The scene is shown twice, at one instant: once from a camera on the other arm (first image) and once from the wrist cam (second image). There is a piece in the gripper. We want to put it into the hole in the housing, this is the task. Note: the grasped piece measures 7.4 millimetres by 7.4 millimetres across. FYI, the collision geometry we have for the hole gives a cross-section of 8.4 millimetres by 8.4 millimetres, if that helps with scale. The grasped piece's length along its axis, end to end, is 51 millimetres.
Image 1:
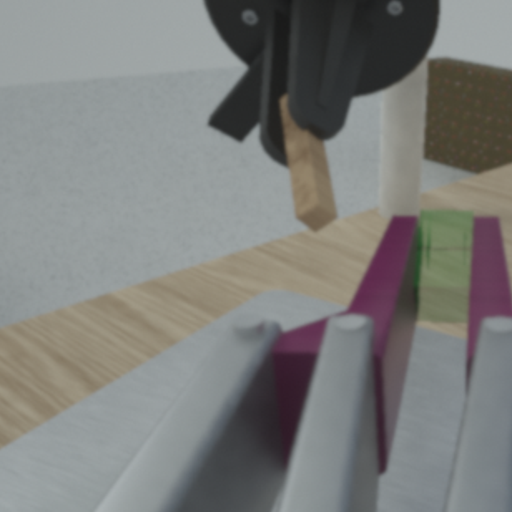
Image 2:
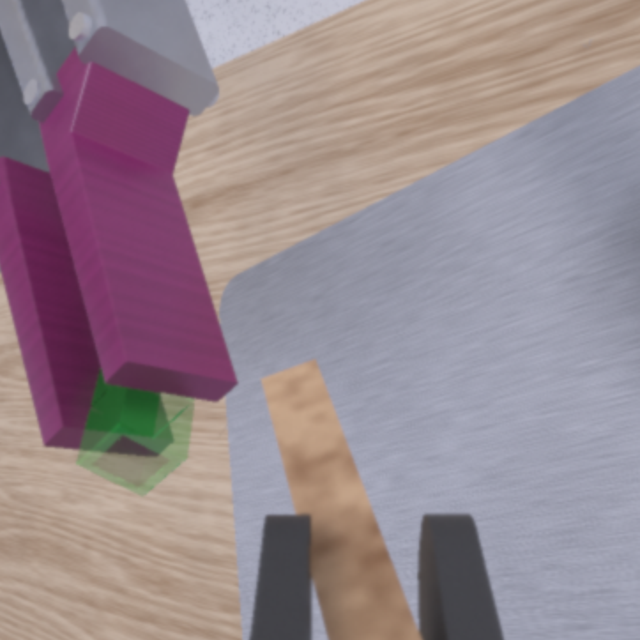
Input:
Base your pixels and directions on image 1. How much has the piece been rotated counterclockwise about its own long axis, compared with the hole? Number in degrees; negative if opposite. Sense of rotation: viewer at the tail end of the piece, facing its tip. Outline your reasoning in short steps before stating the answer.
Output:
Across its tip, its midline runs from (307, 226) to (327, 212)
Matched to the hole, that would run from (304, 221) to (330, 217)
So it's rolled about 32° clockwise
So: -32

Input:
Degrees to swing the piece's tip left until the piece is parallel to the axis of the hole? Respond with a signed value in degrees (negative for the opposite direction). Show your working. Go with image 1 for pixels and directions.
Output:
Tip at (317, 219)
30 mm back along its center line: (305, 143)
If it were straight, that would be at (334, 142)
The difference has a component of 29.0 px left
At about 3.75 px/mm, that's 29.0 / 3.75 = 7.7 mm
Its tail end leans asin(7.7 / 30) = 15° that way, so its tip points right
So: 15

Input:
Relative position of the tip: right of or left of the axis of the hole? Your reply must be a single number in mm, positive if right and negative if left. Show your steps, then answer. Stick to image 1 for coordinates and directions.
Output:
Tip at (317, 219), hole at (447, 227)
Gap along the axis ≈ 6.7 mm
Pushed straight in, it lands at (312, 239)
Its miss has a component of 132.1 px left
Scale that way ≈ 4.25 px/mm
Offset = 132.1 / 4.25 = 31.1 mm
So: -31.1

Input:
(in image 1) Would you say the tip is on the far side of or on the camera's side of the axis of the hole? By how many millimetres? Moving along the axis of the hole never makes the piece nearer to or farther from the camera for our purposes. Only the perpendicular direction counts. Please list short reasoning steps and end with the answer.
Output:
Image 1: tip at (317, 219), hole at (447, 227)
Image 2: tip at (296, 389), hole at (131, 462)
Let g be the gap along the axis, d the offset away from image 1's camera, and s the offset to the right in image 1
s ≈ -31.1 mm
In image 1 it looks -0.1 mm out along the axis: 0.72 g - 0.69 d - 0.09 s = -0.1
In image 2 it looks 18.7 mm across the axis (right is positive): 0.97 d - 0.26 s = 18.7
Solving: g = 6.5 mm, d = 10.9 mm
So: far side, 10.9 mm

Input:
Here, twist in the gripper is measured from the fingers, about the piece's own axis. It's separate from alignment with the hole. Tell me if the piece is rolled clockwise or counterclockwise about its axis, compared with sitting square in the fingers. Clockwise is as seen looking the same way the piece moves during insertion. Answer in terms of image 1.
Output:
counterclockwise
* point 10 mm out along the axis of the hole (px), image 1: (449, 197)
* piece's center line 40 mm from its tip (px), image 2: (369, 618)
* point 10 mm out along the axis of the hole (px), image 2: (121, 515)
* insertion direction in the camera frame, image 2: [-0.03, -0.68, 0.73]
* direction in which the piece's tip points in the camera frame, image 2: [-0.21, -0.51, 0.83]
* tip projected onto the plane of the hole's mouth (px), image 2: (296, 355)
